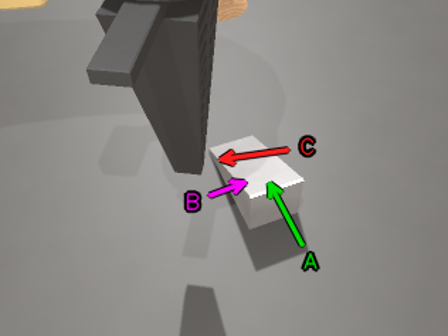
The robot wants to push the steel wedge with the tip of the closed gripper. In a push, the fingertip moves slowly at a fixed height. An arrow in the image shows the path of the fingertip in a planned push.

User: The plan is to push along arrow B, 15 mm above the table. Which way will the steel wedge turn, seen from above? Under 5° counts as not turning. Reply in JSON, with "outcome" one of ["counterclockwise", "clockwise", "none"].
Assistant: {"outcome": "none"}
